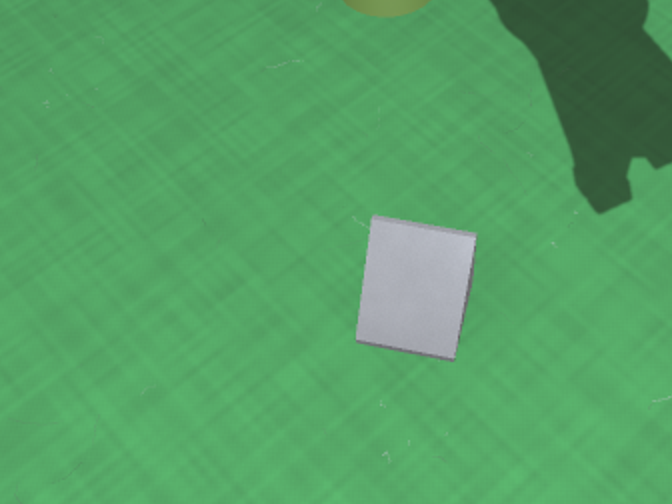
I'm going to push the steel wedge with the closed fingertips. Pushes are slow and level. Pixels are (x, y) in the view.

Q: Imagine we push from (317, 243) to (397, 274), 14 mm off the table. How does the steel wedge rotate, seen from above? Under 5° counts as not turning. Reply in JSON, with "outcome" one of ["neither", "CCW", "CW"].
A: {"outcome": "neither"}
